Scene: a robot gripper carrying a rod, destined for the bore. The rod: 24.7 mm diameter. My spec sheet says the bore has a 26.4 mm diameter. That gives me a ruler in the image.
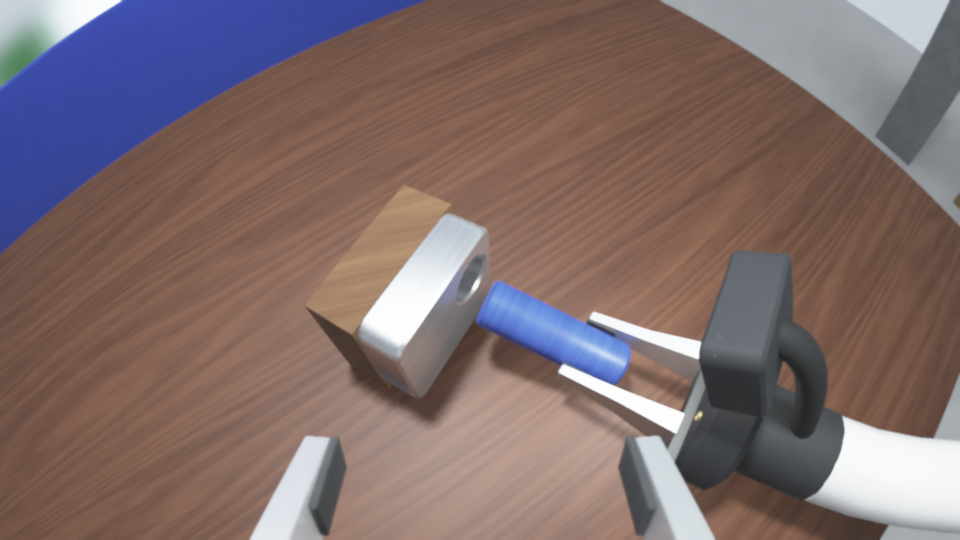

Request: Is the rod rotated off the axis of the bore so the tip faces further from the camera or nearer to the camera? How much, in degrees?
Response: Nearer, 15°
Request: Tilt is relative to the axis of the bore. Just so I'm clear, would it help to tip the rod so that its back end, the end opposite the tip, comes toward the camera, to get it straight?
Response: Yes
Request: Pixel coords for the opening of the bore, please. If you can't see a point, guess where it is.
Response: (471, 279)
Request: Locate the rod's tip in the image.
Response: (485, 301)
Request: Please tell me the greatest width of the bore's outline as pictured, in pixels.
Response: 52 px
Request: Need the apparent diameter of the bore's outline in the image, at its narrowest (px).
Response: 16 px
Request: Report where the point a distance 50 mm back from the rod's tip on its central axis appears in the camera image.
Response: (573, 345)
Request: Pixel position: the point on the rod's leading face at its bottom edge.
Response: (475, 319)
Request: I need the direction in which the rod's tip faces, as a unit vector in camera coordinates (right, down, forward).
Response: [-0.89, -0.44, 0.04]
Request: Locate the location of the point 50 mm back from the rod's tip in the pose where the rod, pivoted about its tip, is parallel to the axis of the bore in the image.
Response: (576, 344)
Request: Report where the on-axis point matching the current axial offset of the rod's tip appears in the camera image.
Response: (490, 288)
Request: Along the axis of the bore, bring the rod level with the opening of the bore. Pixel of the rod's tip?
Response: (466, 291)
